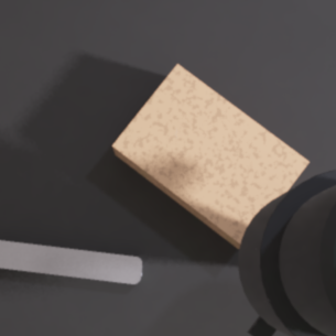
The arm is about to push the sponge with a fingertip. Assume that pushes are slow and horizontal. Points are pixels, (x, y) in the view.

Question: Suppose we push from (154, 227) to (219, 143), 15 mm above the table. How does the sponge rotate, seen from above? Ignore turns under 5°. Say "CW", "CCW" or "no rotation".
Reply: no rotation
